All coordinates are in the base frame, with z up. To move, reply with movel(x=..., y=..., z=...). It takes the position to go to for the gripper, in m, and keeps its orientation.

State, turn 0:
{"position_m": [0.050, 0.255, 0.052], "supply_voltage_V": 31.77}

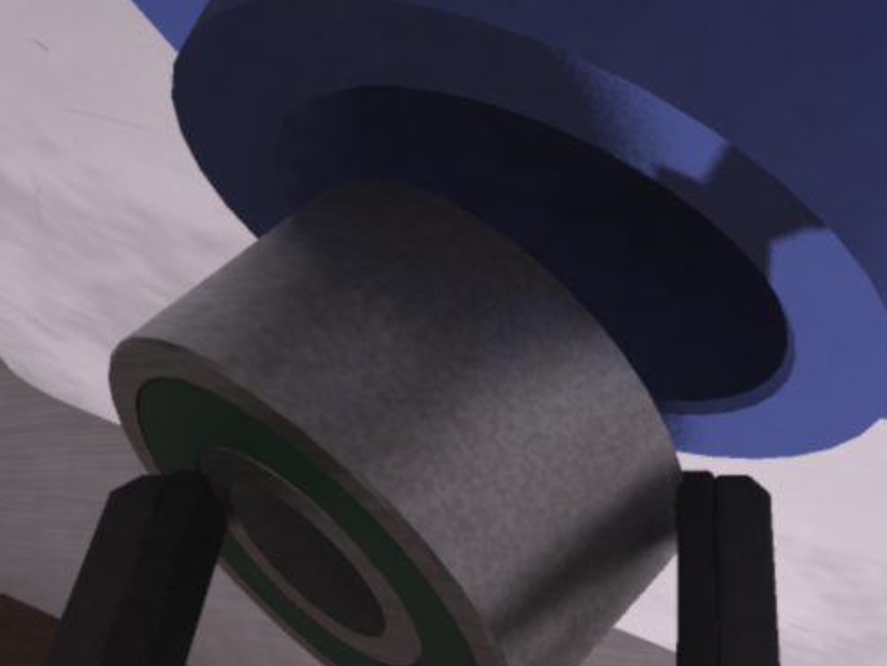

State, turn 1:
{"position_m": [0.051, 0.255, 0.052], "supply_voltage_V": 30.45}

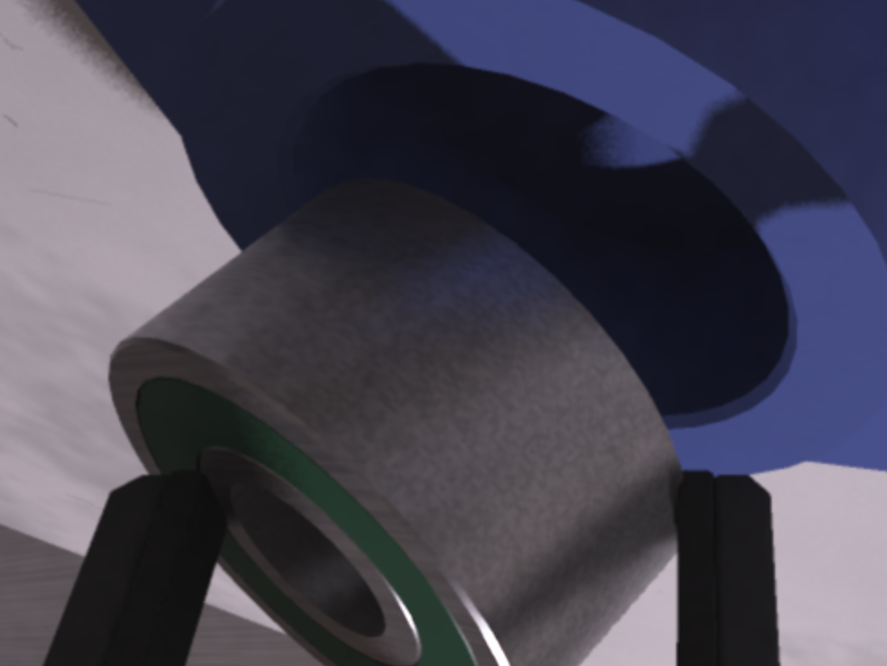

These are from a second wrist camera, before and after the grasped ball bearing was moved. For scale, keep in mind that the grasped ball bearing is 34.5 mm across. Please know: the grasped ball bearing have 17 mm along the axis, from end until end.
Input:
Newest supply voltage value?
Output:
30.45 V
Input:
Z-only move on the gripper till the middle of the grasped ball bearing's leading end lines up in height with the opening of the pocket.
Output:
movel(x=0.051, y=0.255, z=0.046)
